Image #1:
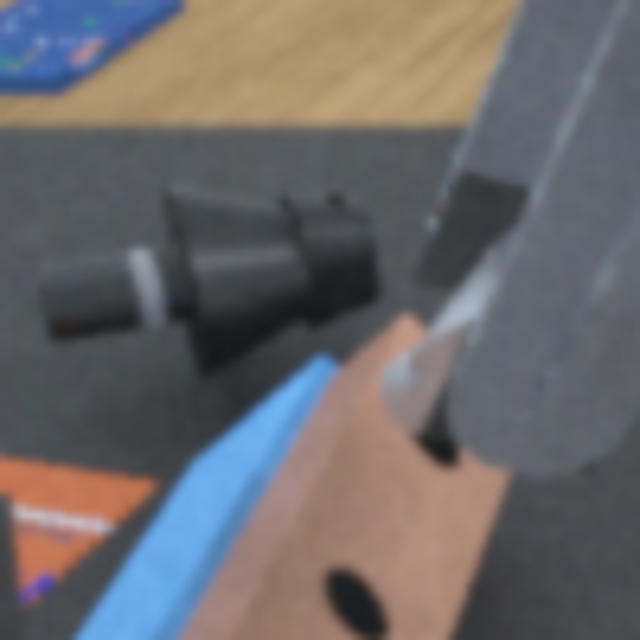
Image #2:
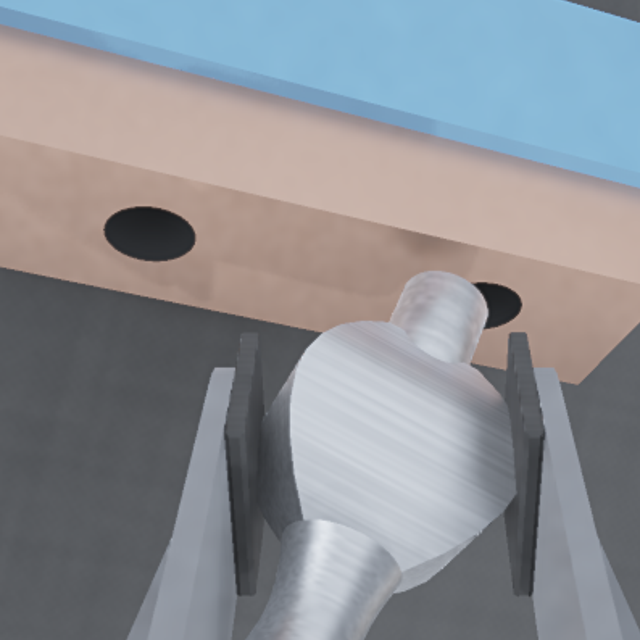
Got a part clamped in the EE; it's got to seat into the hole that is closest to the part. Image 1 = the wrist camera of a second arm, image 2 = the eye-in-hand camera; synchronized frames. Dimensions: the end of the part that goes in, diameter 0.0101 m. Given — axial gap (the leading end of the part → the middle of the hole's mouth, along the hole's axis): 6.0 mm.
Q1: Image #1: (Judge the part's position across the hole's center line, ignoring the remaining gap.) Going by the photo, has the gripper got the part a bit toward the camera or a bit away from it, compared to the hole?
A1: A bit toward the camera, 9.6 mm.
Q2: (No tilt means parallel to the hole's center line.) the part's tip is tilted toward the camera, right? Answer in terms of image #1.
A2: no
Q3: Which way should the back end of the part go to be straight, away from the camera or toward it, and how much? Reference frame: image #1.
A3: Away from the camera, 20 degrees.
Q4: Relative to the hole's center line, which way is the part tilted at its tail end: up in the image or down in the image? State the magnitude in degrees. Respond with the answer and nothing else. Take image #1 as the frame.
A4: 5° down
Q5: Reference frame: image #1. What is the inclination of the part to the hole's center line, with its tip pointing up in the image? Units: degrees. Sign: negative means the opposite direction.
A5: 5
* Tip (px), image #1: (410, 396)
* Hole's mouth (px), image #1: (433, 437)
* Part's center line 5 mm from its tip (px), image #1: (433, 382)
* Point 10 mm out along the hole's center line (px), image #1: (487, 395)
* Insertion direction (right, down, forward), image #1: [-0.67, 0.57, 0.47]
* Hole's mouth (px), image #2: (479, 306)
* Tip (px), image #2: (446, 300)
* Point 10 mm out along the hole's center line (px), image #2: (483, 375)
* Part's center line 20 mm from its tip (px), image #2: (391, 436)
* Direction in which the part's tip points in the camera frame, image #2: [0.33, -0.67, 0.66]
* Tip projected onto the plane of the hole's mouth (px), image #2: (444, 258)
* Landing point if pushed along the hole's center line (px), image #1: (378, 423)
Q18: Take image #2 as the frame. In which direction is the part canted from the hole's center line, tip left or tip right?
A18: Right
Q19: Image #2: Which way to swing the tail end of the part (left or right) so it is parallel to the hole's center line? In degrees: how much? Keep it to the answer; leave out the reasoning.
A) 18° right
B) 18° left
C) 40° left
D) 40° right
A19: A
